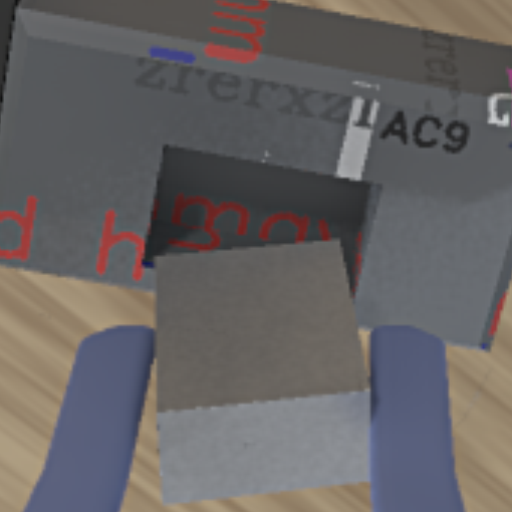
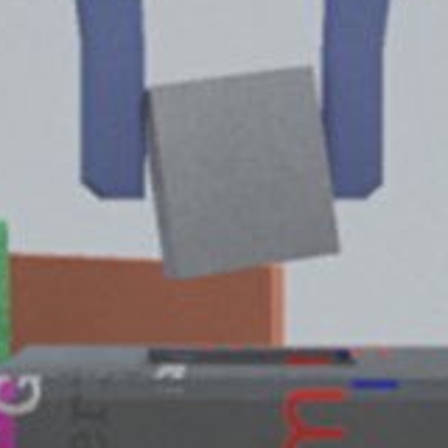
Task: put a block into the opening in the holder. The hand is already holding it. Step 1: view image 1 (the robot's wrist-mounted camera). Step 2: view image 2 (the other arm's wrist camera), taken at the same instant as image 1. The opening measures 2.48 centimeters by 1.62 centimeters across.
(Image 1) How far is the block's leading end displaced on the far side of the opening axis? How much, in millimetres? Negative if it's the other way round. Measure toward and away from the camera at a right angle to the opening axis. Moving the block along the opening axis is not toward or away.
+0.5
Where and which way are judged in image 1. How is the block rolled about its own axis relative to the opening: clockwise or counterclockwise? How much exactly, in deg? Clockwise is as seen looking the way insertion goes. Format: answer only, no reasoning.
Counterclockwise, 12 degrees
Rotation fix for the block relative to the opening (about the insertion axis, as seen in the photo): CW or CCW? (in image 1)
CW
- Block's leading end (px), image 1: (249, 289)
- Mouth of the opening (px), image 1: (260, 226)
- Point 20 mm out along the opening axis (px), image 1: (246, 344)
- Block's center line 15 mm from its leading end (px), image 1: (260, 392)
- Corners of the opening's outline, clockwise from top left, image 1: (163, 144), (383, 184), (353, 304), (140, 266)
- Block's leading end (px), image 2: (251, 265)
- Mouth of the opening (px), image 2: (248, 356)
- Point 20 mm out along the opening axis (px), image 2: (248, 186)
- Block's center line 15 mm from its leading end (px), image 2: (232, 139)
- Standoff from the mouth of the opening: 10.7 mm
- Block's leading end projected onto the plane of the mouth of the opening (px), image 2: (251, 355)
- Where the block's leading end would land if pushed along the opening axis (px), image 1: (256, 229)
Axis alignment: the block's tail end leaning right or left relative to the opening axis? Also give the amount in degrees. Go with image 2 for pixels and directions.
Left, 9 degrees
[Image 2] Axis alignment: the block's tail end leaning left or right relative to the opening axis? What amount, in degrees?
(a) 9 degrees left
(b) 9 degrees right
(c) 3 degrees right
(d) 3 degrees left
a
